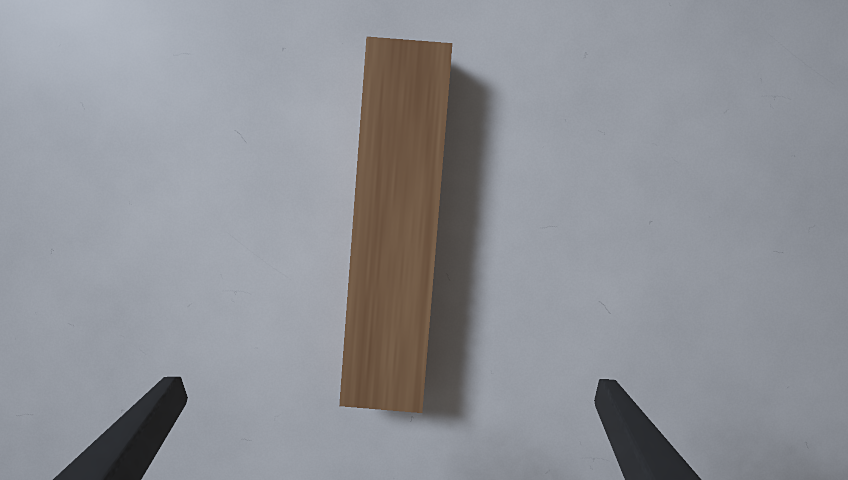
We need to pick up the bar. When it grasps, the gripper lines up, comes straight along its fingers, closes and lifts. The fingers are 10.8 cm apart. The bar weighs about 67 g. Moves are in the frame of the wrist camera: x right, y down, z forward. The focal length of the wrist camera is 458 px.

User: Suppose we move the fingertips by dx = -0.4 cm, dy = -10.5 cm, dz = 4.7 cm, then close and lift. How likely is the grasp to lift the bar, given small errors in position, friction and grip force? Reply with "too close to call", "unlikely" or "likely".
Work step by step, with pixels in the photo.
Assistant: Open fingertips: [240, 58] and [536, 58]
Their height above the table: 4.0 cm
Way in: clear.
Between the pads: nothing. They close 2.0 cm short of it.
Answer: unlikely
